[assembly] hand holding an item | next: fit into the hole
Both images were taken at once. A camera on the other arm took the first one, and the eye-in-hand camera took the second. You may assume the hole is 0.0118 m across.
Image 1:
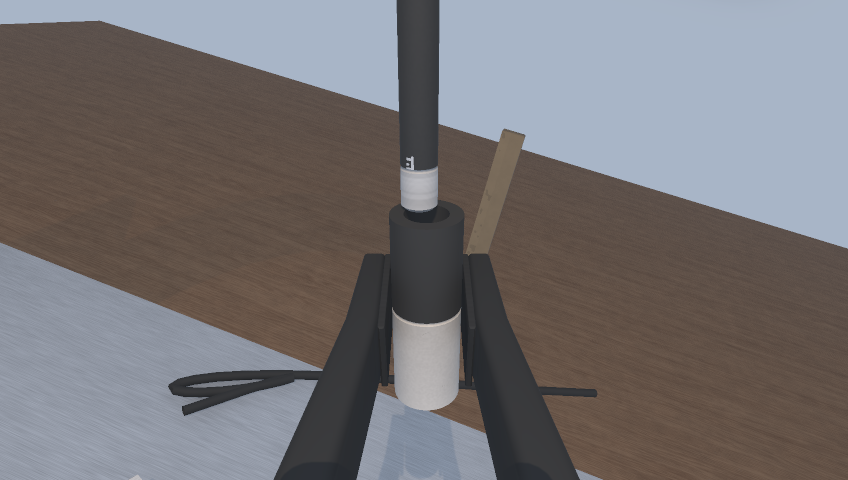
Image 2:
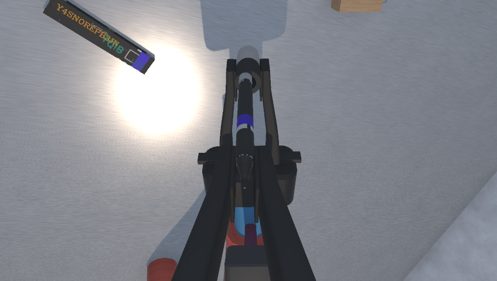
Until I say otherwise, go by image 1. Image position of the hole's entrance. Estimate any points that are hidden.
[426, 213]
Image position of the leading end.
[419, 206]
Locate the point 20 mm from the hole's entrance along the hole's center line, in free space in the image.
[426, 136]
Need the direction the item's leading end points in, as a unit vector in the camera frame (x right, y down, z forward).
[0.00, 0.90, 0.44]
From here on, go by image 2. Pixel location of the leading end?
[245, 77]
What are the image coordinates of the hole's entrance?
[248, 82]
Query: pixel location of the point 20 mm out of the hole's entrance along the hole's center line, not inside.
[248, 95]
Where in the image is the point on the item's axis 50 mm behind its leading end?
[245, 111]
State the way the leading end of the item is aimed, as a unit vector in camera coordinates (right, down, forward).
[-0.01, -0.56, 0.83]
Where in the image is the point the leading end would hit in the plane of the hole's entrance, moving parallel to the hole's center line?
[245, 77]
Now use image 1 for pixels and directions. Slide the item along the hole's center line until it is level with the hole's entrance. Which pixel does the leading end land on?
[419, 207]
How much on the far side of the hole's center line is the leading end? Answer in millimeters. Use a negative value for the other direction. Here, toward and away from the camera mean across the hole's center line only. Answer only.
4.1
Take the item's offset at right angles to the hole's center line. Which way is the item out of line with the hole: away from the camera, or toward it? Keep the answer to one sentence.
It is out of line away from the camera.
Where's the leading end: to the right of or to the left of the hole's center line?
left
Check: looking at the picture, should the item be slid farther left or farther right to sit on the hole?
Farther right
